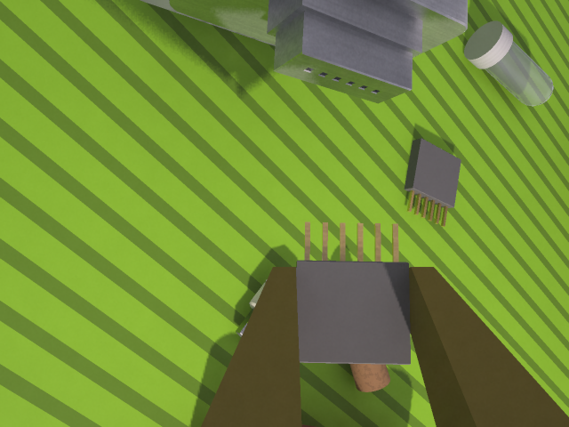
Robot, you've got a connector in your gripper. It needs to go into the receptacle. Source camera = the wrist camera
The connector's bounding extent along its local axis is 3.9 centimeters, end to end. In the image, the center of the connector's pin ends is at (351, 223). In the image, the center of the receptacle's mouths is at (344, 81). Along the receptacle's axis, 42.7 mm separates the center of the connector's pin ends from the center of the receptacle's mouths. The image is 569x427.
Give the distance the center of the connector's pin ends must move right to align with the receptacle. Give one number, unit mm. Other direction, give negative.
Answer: -4
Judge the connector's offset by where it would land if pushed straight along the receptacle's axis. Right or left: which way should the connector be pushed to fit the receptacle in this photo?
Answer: It should be pushed to the left.
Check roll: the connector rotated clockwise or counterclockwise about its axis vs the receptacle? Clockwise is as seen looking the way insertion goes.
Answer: counterclockwise
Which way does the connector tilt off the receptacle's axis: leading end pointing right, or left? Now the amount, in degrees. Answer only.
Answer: 2 degrees left
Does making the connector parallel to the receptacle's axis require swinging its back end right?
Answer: no
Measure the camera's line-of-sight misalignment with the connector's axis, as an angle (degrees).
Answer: 82
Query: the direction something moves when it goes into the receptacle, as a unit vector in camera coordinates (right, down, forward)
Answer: [0.06, -0.99, 0.14]
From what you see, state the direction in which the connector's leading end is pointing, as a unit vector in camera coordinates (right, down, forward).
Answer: [0.02, -0.99, 0.15]
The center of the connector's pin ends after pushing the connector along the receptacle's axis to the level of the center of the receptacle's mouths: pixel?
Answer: (356, 83)
